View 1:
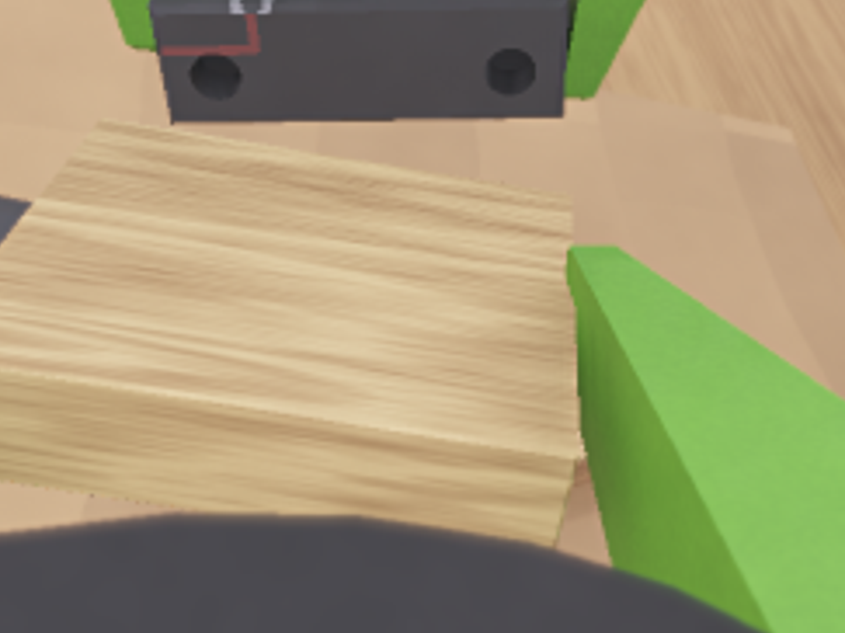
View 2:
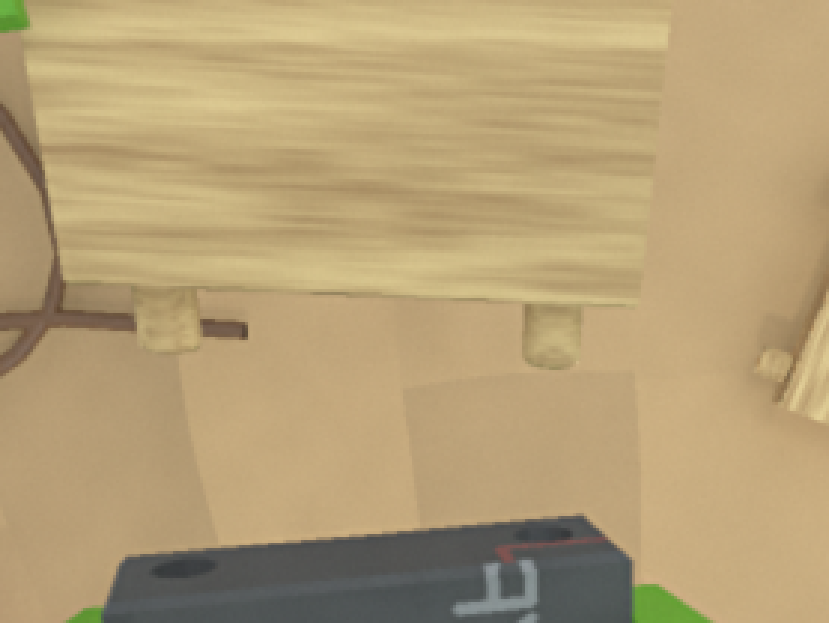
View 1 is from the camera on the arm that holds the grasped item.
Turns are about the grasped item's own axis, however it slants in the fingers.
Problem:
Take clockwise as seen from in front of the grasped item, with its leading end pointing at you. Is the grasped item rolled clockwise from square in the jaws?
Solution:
no
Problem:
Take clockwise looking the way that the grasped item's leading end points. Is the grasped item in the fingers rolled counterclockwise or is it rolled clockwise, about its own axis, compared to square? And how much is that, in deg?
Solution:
7° clockwise
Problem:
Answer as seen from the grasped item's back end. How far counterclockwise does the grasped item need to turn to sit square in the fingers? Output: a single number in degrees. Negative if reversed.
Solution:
7
